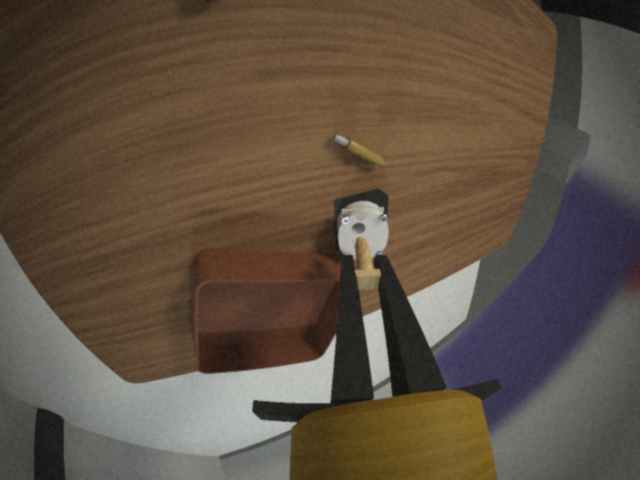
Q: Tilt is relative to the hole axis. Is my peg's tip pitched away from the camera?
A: No.
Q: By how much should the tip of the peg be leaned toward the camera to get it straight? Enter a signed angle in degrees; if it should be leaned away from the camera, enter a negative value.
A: -6°
